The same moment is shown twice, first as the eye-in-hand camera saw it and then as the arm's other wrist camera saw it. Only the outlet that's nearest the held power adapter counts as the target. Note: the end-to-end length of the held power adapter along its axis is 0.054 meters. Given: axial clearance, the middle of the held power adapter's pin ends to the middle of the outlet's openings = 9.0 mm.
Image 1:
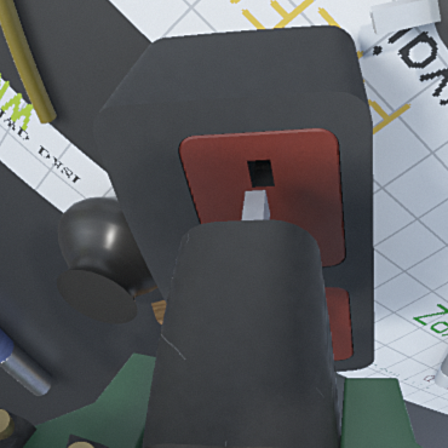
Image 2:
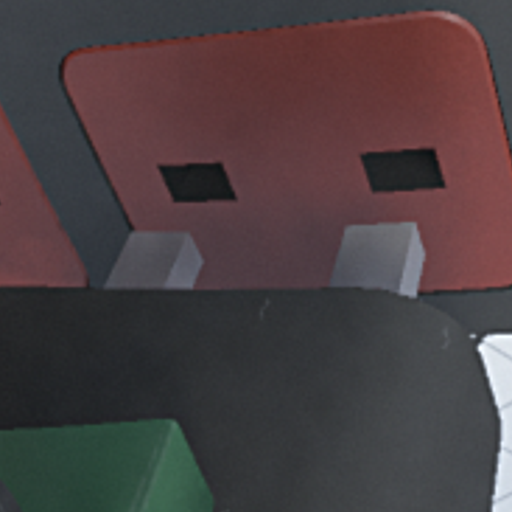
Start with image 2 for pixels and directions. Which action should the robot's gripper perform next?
It's lined up and straight, so push it straight in.
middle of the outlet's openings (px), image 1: (268, 210)
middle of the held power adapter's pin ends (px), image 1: (266, 238)
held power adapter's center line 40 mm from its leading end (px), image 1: (261, 410)
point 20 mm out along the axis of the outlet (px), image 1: (263, 277)
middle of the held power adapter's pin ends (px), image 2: (273, 241)
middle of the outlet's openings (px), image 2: (296, 178)
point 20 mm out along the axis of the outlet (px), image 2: (240, 328)
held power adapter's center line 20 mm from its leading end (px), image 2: (211, 411)
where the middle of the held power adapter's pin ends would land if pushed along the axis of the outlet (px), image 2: (296, 178)
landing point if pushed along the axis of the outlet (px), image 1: (268, 210)

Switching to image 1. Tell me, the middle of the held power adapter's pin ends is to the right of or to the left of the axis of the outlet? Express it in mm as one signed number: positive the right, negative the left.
0
